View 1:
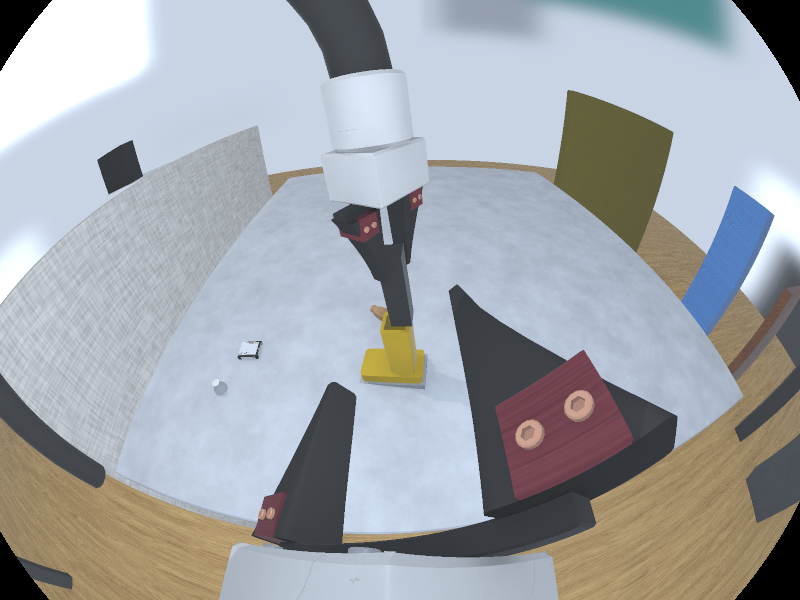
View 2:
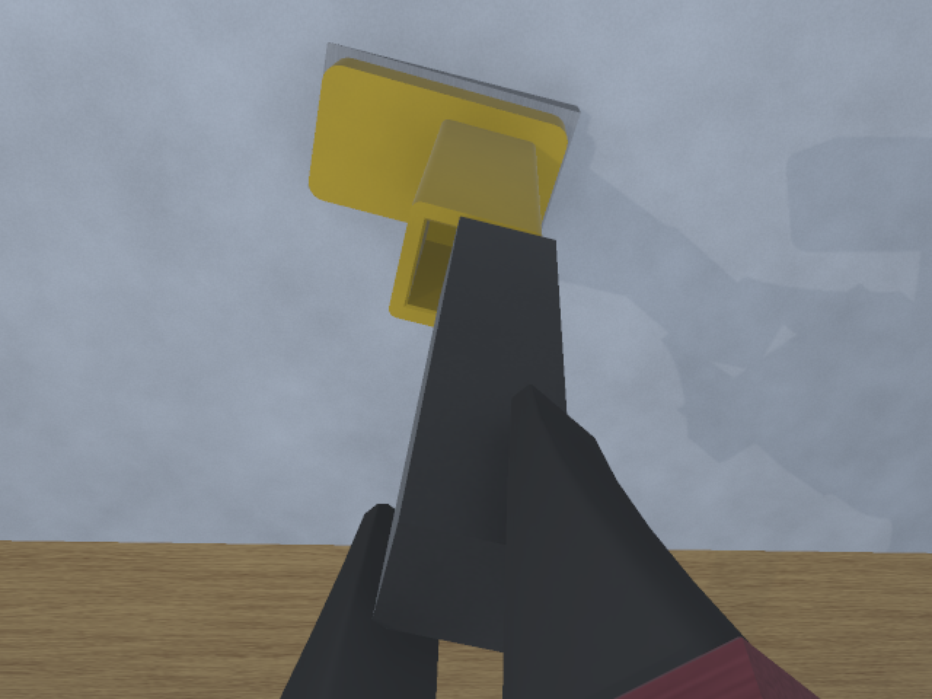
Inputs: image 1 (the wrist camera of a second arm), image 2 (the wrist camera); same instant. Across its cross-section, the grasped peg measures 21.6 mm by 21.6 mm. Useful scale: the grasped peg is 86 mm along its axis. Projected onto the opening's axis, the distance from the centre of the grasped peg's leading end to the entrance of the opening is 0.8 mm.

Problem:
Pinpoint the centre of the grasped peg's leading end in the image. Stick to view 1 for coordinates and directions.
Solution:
(402, 318)
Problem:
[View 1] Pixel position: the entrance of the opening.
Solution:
(395, 322)
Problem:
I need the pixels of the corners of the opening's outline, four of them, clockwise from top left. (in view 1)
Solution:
(387, 314), (407, 314), (405, 329), (384, 329)
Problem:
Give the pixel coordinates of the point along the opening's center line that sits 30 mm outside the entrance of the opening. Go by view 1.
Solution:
(391, 300)
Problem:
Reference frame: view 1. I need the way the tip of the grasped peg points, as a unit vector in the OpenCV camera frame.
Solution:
[0.16, 0.71, 0.69]
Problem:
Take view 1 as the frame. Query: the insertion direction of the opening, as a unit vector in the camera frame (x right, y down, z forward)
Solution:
[0.15, 0.75, 0.65]
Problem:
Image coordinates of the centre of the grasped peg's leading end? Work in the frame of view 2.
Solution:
(495, 270)
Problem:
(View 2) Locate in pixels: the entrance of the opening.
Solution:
(462, 276)
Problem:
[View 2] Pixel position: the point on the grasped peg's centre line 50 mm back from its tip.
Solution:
(483, 412)
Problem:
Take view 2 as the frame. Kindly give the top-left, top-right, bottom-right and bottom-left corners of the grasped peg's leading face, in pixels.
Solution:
(460, 216), (555, 240), (528, 320), (439, 298)
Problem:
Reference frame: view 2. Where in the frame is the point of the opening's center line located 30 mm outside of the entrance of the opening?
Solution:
(452, 344)
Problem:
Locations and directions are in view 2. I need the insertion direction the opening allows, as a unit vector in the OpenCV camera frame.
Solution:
[0.06, -0.53, 0.85]
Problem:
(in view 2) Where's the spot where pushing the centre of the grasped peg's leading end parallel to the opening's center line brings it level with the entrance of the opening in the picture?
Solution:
(495, 268)
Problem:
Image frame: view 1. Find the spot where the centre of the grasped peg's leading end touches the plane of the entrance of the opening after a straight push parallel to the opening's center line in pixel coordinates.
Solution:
(402, 319)
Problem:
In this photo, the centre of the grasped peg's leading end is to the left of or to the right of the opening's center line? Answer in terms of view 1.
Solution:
Right
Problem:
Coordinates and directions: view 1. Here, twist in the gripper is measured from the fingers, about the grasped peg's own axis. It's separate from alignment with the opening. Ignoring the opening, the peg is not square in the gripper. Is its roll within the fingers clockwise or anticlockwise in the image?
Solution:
Anticlockwise
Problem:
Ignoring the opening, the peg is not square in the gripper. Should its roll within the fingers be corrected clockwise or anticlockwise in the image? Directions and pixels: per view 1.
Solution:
Clockwise
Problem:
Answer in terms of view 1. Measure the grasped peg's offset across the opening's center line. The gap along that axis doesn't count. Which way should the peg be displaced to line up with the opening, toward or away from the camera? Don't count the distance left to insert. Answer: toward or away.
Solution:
toward
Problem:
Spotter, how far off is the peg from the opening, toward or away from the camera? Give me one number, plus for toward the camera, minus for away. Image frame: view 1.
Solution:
-2 mm
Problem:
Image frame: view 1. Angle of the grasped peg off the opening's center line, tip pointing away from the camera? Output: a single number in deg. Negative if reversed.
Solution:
3
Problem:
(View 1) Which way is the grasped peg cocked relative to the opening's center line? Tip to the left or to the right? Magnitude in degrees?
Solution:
Right, 1°
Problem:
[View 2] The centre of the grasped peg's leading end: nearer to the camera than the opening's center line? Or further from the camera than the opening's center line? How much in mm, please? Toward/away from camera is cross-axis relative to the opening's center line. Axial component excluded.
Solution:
Nearer, 3 mm
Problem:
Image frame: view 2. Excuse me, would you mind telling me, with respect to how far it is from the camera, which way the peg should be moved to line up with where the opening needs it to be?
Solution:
Farther from the camera
